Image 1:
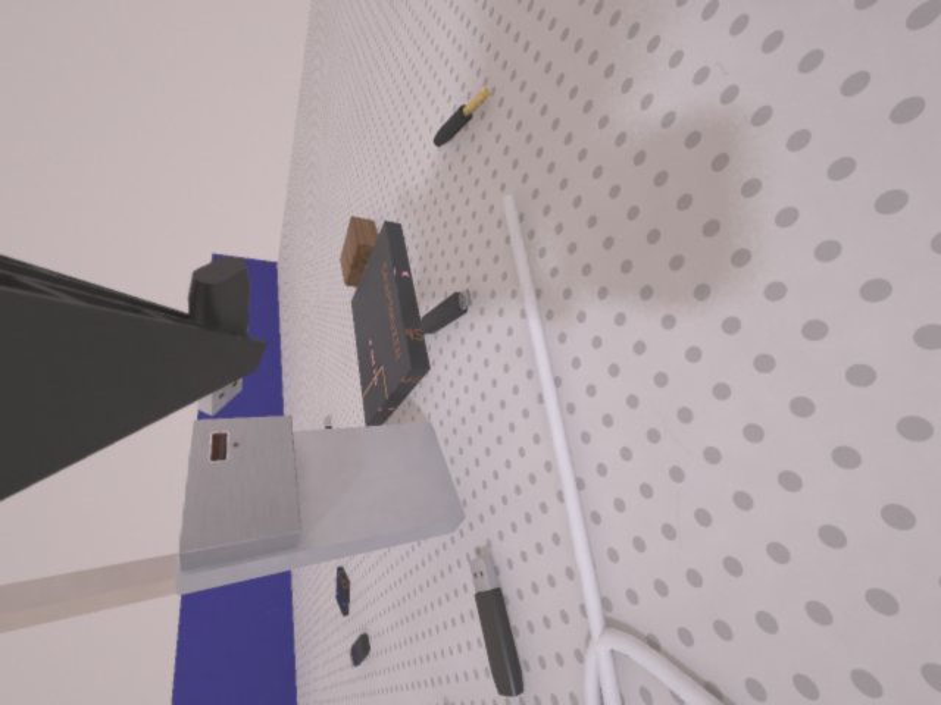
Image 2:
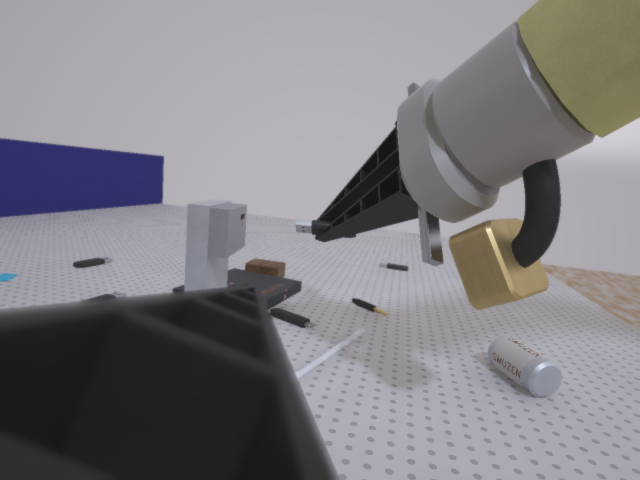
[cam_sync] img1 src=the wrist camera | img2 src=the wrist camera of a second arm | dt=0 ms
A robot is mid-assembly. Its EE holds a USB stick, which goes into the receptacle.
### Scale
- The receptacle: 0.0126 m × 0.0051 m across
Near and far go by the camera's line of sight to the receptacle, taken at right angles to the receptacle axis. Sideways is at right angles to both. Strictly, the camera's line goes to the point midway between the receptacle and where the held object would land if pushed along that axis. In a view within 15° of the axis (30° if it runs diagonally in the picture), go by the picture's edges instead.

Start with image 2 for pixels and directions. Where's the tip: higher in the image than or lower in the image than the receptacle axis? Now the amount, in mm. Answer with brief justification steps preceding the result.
Tip at (296,225), receptacle at (242,217)
Gap along the axis ≈ 44.5 mm
Pushed straight in, it lands at (237,220)
Its miss has a component of 3.5 px toward the bottom of the picture
Scale that way ≈ 1.3 px/mm
Offset = 3.5 / 1.3 = 2.7 mm
=> 2.7 mm lower
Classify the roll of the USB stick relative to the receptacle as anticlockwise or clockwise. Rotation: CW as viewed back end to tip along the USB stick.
Clockwise
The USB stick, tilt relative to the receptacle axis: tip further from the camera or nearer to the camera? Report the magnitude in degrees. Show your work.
If it were straight, the USB stick would be seen about 84° from end-on
It's seen about 83° from end-on
Its back end leans 84 - 83 = 1° nearer to the camera, so its tip points further from the camera
=> 1° further
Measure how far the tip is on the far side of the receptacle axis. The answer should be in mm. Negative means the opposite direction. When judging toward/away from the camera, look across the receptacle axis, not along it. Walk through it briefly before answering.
Image 2: tip at (296,225), receptacle at (242,217)
Image 1: tip at (220,399), receptacle at (219,446)
Let g be the gap along the axis, d the offset away from image 2's camera, and s the offset downward in image 2
s ≈ 2.7 mm
In image 2 it looks 39.7 mm out along the axis: 0.97 g + 0.24 d = 39.7
In image 1 it looks 13.4 mm out along the axis: 0.58 g + 0.81 d - 0.13 s = 13.4
Solving: g = 44.6 mm, d = -15.0 mm
=> -15.0
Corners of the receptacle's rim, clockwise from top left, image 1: (212,433), (227,432), (226,460), (210,461)
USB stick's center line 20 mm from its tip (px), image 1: (220,349)
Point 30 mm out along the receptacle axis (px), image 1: (219,393)
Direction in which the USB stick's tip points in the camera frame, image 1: [-0.37, 0.71, 0.59]
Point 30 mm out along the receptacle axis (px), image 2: (280,220)
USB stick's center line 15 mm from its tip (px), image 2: (316,227)
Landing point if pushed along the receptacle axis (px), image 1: (219,481)
